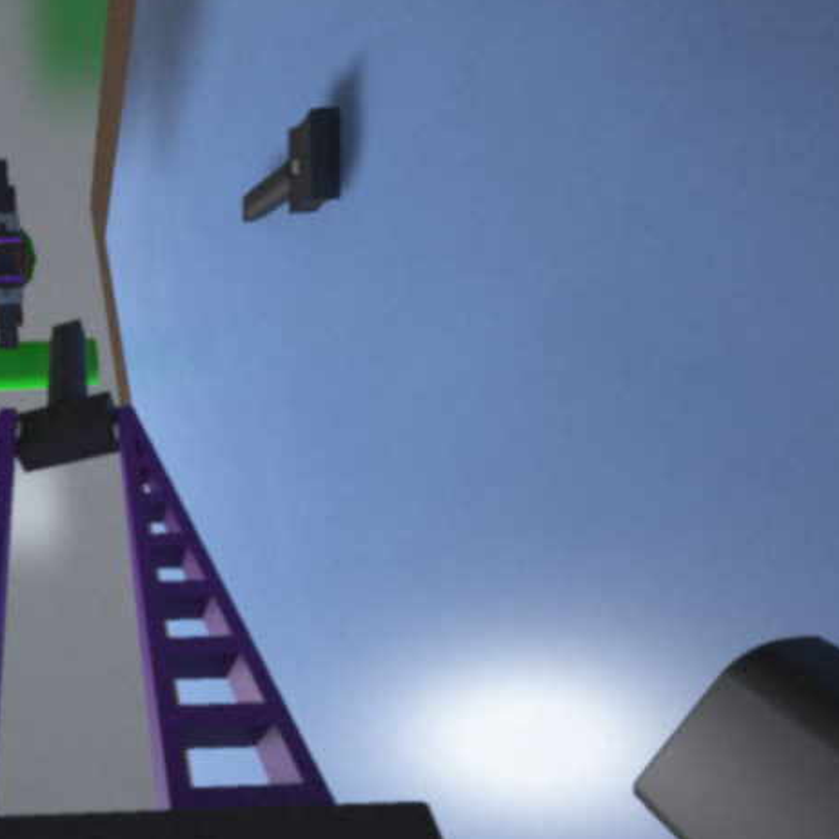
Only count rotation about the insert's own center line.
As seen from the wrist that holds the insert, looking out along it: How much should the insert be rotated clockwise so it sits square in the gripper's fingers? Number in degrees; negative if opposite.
+18
